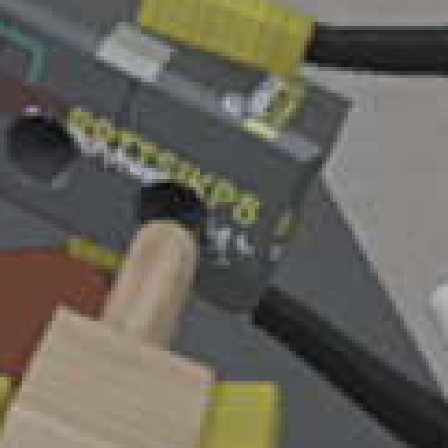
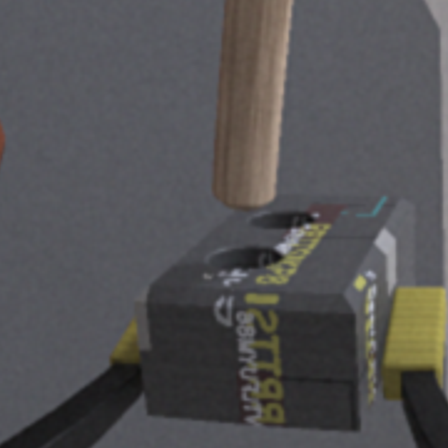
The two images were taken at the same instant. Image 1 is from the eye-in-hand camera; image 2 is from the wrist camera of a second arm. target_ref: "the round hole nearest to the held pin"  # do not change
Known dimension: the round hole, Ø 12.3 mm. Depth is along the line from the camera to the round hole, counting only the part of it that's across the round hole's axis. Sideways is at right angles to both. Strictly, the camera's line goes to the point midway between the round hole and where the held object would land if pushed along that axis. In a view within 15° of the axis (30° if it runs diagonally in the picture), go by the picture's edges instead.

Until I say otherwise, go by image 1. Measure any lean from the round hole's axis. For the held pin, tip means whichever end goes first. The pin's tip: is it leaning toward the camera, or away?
away
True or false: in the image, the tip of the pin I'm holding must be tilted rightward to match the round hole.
True
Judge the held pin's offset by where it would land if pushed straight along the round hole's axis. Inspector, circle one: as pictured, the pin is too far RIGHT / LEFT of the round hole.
Right
